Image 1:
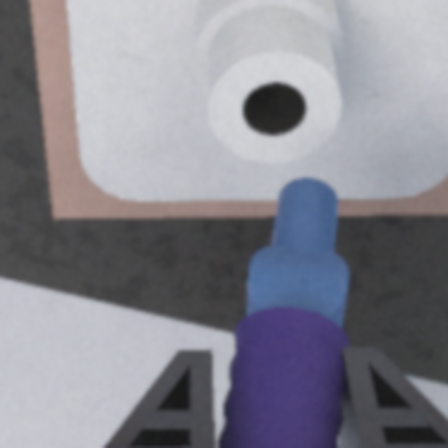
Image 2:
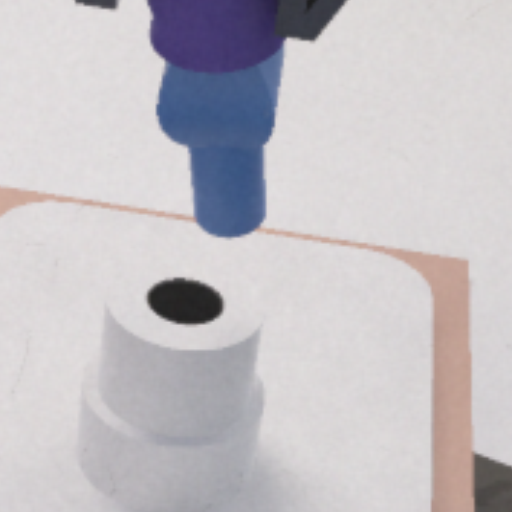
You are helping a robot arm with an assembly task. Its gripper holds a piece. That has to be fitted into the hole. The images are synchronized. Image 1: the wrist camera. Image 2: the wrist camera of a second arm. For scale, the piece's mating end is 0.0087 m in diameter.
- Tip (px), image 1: [308, 197]
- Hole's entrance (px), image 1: [274, 109]
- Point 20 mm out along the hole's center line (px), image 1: [283, 189]
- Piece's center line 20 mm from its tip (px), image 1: [295, 305]
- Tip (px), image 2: [230, 214]
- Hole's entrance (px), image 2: [185, 301]
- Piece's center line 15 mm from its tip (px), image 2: [224, 113]
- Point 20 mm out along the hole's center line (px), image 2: [203, 166]
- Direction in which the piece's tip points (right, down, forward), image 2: [0.05, 0.66, 0.75]
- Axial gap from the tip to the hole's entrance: 16.5 mm
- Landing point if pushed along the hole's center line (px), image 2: [214, 325]
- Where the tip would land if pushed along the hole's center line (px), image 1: [299, 131]
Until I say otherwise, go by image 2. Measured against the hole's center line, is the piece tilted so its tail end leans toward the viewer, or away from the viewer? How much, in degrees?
9 deg toward
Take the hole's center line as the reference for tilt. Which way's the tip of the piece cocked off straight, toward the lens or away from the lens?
Away
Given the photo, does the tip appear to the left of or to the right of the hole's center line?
Right
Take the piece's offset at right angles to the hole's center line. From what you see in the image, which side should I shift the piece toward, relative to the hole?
The left
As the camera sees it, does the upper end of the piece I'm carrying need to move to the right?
Yes
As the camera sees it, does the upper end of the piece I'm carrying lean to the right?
No
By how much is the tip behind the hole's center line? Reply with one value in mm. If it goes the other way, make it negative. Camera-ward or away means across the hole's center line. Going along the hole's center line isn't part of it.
-4.3
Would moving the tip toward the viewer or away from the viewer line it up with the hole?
Away
